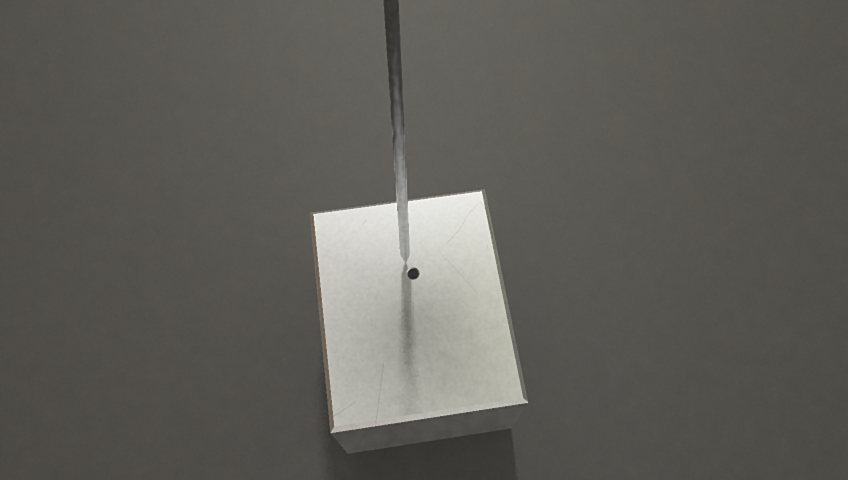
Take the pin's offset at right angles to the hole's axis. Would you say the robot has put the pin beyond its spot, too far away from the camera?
Yes
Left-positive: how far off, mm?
1.2 mm
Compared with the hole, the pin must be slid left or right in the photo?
Right
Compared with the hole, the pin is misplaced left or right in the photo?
Left
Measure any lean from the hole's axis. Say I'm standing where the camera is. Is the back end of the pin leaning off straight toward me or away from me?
Away
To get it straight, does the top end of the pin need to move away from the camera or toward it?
Toward
